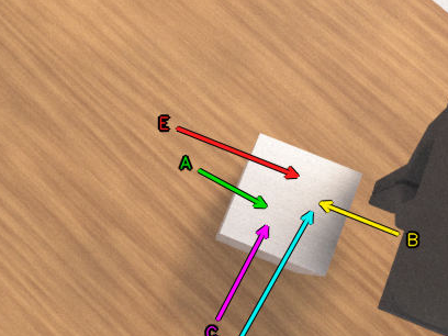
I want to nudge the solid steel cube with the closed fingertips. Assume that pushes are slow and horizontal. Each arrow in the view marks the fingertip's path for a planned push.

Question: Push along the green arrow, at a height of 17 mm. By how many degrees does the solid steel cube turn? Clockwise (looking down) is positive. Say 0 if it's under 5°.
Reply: 0
